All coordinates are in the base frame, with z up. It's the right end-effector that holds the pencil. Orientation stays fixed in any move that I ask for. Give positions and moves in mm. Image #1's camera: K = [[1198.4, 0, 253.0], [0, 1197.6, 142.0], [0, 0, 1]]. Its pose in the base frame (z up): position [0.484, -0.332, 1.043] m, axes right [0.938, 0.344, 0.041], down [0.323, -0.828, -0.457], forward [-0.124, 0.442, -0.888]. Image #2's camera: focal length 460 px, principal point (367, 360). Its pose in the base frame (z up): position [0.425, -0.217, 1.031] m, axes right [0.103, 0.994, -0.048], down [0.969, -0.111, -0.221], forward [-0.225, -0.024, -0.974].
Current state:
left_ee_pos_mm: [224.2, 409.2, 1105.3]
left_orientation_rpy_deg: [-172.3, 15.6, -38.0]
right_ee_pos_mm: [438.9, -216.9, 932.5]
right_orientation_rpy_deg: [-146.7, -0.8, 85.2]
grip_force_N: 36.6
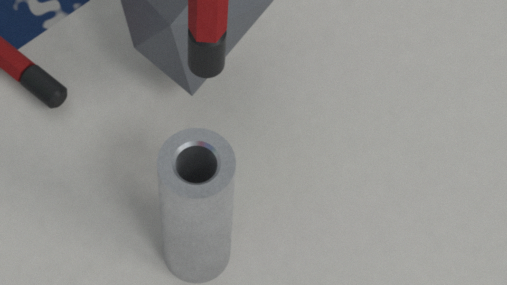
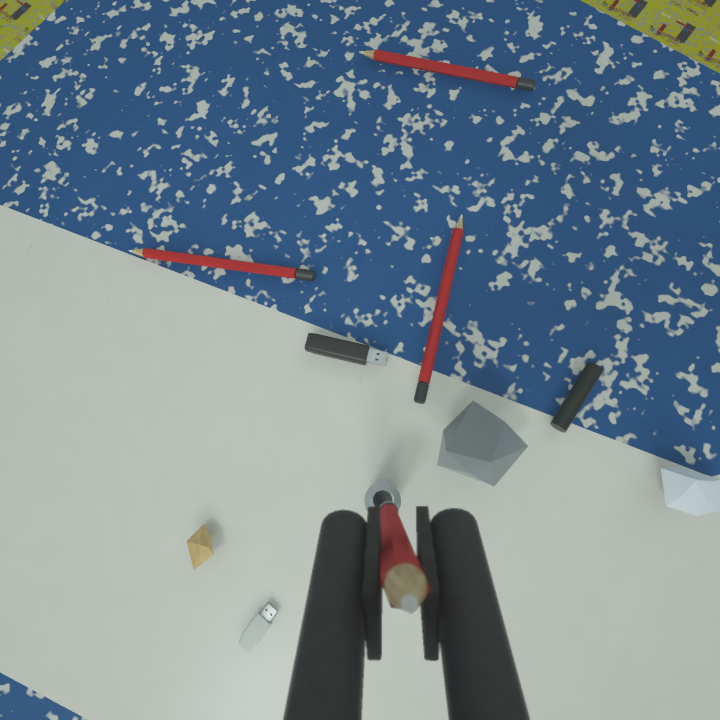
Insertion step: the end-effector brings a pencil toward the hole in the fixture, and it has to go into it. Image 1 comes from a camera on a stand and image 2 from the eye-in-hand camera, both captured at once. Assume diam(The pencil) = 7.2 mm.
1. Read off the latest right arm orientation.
[-146.7, -0.8, 85.2]

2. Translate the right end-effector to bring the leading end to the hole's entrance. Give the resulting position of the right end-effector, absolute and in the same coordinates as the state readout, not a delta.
[437.8, -219.6, 894.0]

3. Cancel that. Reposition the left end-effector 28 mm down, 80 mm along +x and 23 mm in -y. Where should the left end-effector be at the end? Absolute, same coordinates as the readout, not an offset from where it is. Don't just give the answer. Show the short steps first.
Now at [224.2, 409.2, 1105.3]
Move by [80.0, -23.0, -28.0]
x: 224.2 + 80.0 = 304.2
y: 409.2 - 23.0 = 386.2
z: 1105.3 - 28.0 = 1077.3
So: [304.2, 386.2, 1077.3]
